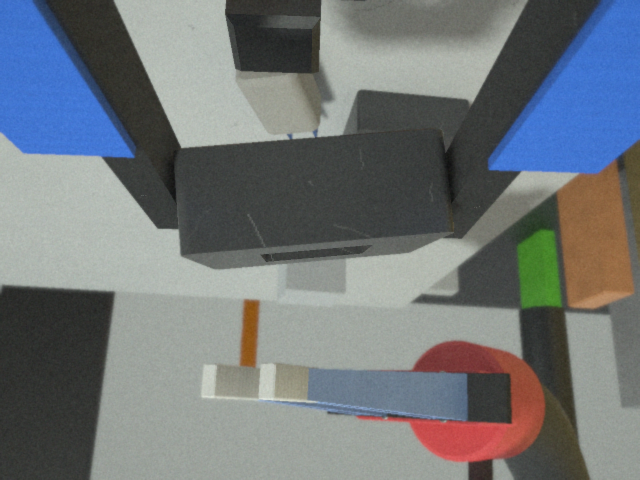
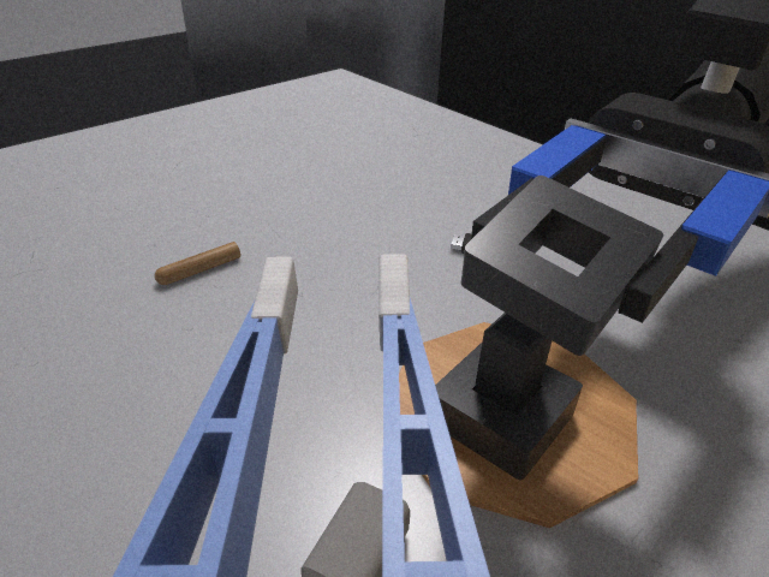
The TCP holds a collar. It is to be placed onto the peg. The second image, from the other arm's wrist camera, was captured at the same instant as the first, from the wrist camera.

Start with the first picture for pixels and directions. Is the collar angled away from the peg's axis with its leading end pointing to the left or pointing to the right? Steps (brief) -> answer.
Leading end at [307, 167]
20 mm back along its center line: [315, 250]
If it were straight, that would be at [304, 247]
The difference has a component of 11.3 px to the right
At about 4.33 px/mm, that's 11.3 / 4.33 = 2.6 mm
Its rear end leans asin(2.6 / 20) = 7° that way, so its leading end points to the left
Answer: left
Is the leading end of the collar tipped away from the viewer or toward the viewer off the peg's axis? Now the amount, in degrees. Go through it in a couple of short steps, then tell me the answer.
If it were straight, the collar would be seen about 65° from end-on
It's seen about 78° from end-on
Its rear end leans 78 - 65 = 13° away from the viewer, so its leading end points toward the viewer
Answer: toward, 13°
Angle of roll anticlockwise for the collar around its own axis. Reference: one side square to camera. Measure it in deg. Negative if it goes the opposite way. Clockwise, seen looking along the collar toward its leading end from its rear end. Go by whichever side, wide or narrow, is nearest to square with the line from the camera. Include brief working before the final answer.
Across its leading end, its midline runs from [193, 176] to [419, 157]
Square to the camera, that would run from [194, 177] to [420, 157]
So it's rolled about 2° clockwise
Answer: -2
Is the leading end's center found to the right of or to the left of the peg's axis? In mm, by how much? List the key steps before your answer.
Leading end at [307, 167], peg at [274, 51]
Gap along the axis ≈ 31.3 mm
Pushed straight on, it lands at [311, 54]
Its miss has a component of 37.0 px to the right
Scale that way ≈ 3.96 px/mm
Offset = 37.0 / 3.96 = 9.3 mm
Answer: right, 9.3 mm
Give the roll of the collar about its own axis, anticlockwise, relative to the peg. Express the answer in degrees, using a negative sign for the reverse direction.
0
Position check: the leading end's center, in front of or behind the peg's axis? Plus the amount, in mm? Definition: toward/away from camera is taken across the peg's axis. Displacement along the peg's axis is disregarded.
behind, 0.4 mm
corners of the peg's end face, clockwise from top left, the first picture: [233, 26], [312, 29], [311, 73], [241, 71]
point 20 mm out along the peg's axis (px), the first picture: [270, 121]
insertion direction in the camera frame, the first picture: [0.03, -0.95, 0.32]
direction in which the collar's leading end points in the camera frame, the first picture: [-0.09, -0.99, 0.10]
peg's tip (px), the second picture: [520, 326]
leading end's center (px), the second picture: [553, 277]
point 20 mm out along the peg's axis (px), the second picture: [528, 289]
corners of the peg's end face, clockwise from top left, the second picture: [491, 327], [513, 307], [550, 325], [529, 346]
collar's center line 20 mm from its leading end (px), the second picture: [564, 242]
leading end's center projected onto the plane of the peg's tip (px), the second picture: [538, 336]
